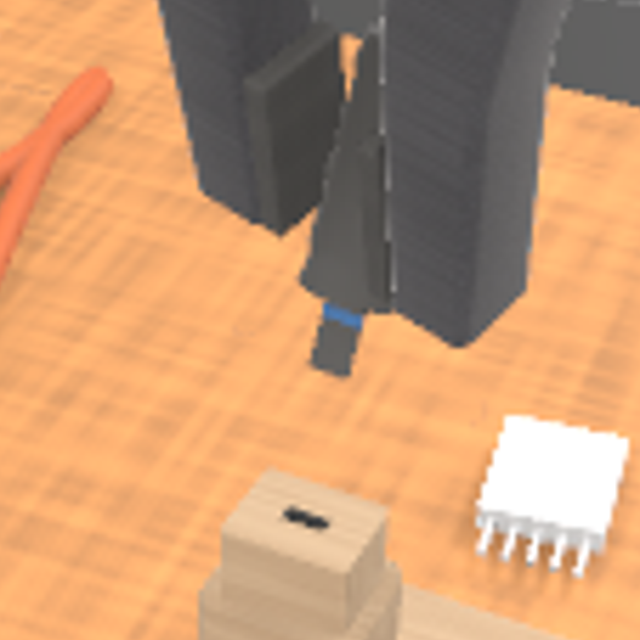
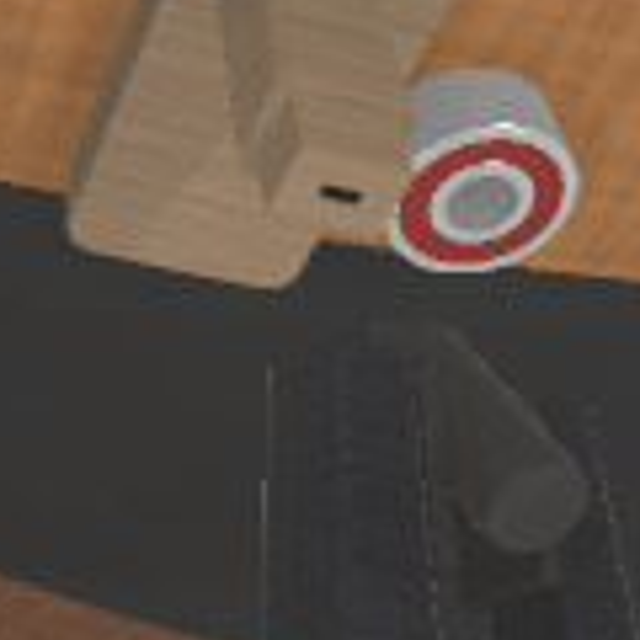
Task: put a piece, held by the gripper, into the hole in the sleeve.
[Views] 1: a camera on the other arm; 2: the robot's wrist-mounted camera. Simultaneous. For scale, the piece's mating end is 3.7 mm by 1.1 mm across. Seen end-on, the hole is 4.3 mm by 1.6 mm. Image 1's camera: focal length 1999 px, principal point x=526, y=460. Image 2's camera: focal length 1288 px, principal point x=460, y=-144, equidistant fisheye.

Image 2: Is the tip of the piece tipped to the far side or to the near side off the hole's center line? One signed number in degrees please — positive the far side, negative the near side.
16
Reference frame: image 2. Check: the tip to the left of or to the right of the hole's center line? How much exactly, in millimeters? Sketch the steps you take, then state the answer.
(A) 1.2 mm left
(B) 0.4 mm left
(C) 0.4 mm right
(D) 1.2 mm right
Tip at x=386, y=325, hole at x=340, y=195
Gap along the axis ≈ 18.7 mm
Pushed straight in, it lands at x=353, y=196
Its miss has a component of 11.6 px right
Scale that way ≈ 9.35 px/mm
Offset = 11.6 / 9.35 = 1.2 mm
Final answer: D
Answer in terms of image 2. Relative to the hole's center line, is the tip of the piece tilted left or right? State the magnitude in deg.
14° left
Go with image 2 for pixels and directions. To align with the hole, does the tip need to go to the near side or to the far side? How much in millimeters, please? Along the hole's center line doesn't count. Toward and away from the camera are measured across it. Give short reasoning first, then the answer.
Image 2: tip at x=386, y=325, hole at x=340, y=195
Image 1: tip at x=328, y=372, hole at x=306, y=519
Let g be the gap along the axis, d the offset away from image 2's camera, and s the offset to the right in image 2
s ≈ 1.2 mm
In image 2 it looks 13.4 mm out along the axis: 0.69 g + 0.72 d = 13.4
In image 1 it looks 13.6 mm out along the axis: 0.74 g - 0.66 d + 0.12 s = 13.6
Solving: g = 18.8 mm, d = 0.6 mm
Final answer: 0.6 mm to the near side
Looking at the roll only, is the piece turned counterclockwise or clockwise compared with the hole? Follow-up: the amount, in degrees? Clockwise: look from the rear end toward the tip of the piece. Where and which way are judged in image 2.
Unclear from this view: somewhere between 35° clockwise and 15° counterclockwise. I'd look again from closer, or from another side.
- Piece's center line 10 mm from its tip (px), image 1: x=355, y=271
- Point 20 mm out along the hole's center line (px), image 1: x=314, y=357
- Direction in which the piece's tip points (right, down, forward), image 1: [-0.28, 0.90, 0.35]
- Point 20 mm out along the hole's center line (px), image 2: x=374, y=333
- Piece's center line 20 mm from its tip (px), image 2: x=475, y=433
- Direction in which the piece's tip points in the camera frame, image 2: [-0.42, -0.16, 0.89]
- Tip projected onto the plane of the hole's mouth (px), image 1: x=319, y=522
